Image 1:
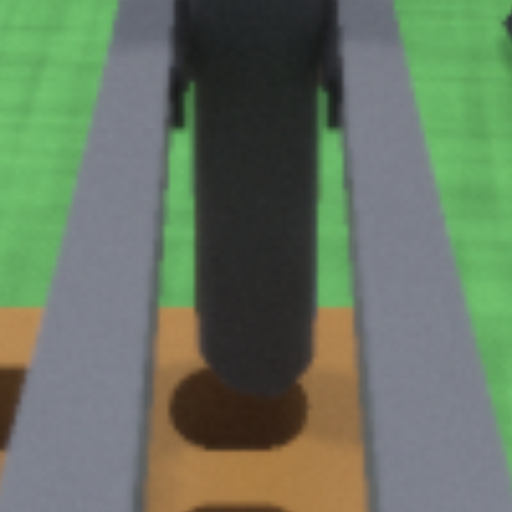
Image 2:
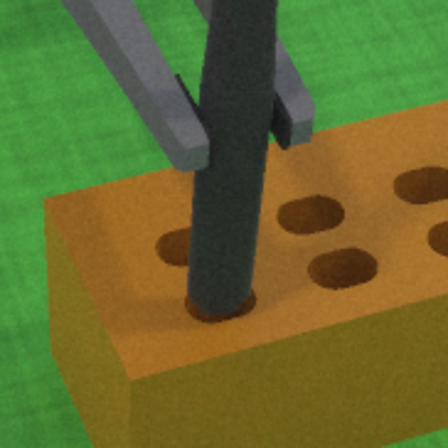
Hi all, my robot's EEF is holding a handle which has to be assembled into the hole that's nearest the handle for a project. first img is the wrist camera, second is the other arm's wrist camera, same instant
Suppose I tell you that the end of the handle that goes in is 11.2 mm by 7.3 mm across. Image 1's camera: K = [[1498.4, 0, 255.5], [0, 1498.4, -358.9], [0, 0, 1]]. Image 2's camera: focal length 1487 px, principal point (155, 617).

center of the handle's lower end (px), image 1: (255, 374)
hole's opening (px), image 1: (239, 407)
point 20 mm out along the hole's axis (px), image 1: (237, 245)
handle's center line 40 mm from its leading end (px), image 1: (255, 29)
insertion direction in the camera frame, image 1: [0.00, 0.92, 0.40]
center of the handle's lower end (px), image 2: (217, 305)
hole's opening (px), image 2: (220, 301)
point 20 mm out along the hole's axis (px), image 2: (228, 215)
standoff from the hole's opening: 1.6 mm
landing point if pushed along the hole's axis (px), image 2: (216, 311)
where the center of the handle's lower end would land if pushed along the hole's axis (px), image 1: (255, 387)

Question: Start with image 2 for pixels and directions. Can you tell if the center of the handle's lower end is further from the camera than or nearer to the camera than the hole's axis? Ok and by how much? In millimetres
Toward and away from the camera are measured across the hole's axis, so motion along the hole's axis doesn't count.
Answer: nearer, 2.6 mm

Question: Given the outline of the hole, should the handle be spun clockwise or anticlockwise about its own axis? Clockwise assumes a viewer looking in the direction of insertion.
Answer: anticlockwise

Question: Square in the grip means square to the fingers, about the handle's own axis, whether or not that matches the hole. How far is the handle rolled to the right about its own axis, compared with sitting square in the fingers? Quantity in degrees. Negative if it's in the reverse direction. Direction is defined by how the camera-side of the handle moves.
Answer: -14
